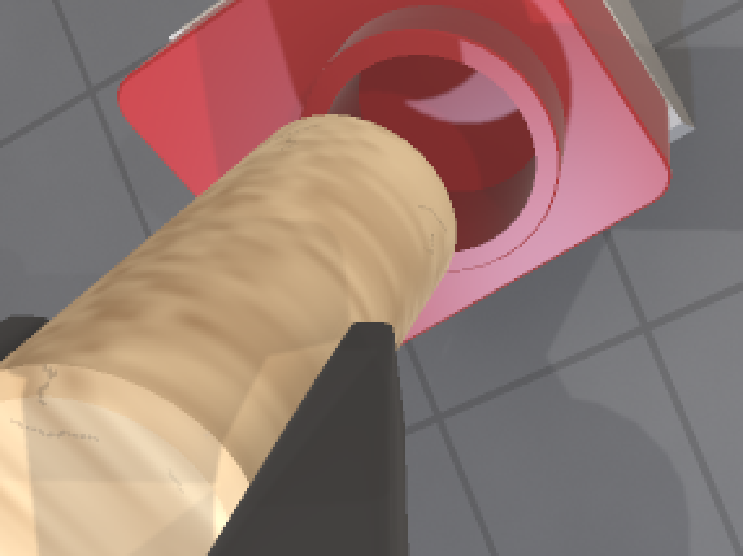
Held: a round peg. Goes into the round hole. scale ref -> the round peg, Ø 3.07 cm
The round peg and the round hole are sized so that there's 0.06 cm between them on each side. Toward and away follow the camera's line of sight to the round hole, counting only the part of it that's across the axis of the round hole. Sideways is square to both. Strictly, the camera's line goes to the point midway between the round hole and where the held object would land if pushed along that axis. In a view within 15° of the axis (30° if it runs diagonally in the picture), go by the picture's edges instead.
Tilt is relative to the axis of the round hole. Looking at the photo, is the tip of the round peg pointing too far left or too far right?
It's pointing too far right.
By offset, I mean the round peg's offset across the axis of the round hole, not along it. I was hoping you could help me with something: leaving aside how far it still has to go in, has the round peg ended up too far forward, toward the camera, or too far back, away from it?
back
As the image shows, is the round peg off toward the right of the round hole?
No
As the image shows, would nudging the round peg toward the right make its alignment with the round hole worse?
No
